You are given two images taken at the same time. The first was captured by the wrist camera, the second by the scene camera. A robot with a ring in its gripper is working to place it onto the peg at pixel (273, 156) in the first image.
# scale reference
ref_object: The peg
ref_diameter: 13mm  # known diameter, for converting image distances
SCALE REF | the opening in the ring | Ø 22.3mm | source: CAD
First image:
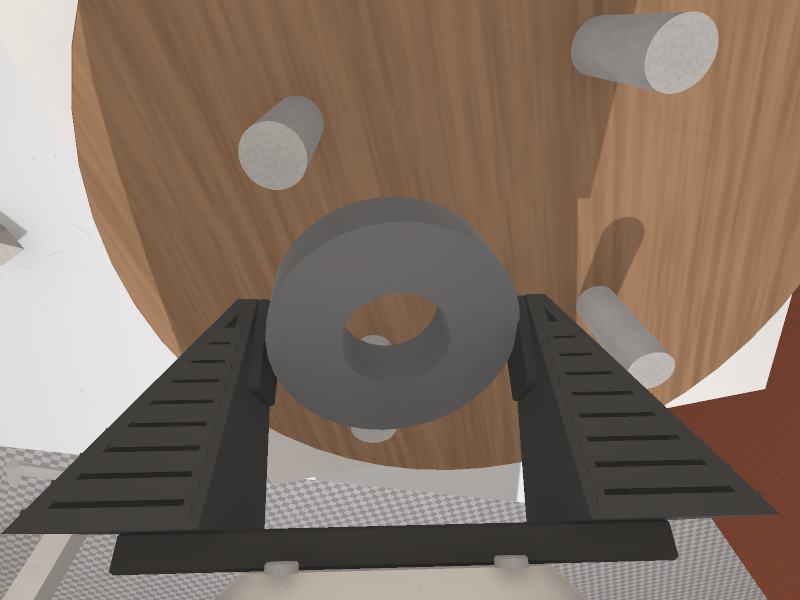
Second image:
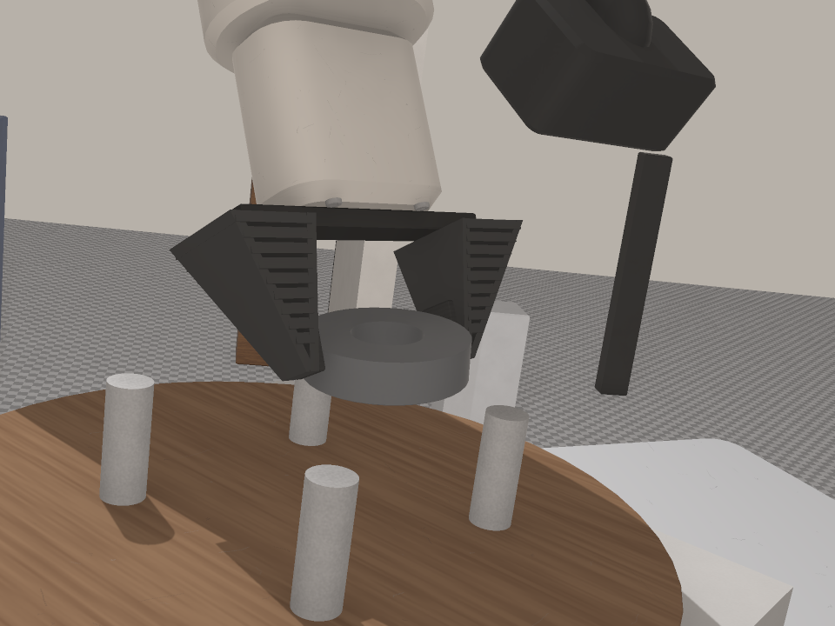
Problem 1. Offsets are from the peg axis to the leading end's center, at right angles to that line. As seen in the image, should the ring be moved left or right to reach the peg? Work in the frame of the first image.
Left

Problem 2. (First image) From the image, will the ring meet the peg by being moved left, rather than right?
Yes

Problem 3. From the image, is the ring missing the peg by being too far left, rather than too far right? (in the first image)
No

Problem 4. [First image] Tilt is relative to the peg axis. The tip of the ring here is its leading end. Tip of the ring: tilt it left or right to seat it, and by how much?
Right by 5°

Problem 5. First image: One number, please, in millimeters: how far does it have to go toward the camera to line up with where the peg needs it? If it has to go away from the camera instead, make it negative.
+26.6 mm

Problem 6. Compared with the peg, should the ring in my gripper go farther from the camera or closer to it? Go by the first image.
It should go closer to the camera.

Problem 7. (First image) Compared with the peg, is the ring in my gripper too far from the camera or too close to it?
It's too far from the camera.
